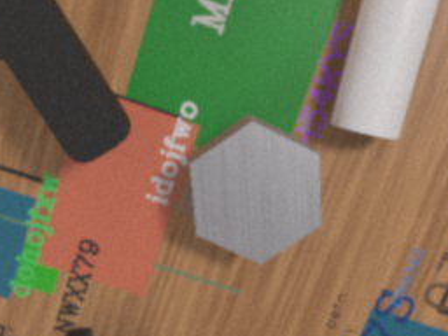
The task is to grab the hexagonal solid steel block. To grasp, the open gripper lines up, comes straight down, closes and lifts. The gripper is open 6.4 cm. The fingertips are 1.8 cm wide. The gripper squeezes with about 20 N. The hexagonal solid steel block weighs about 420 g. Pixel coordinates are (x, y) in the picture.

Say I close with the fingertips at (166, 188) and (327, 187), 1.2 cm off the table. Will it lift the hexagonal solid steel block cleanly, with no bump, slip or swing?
Yes.
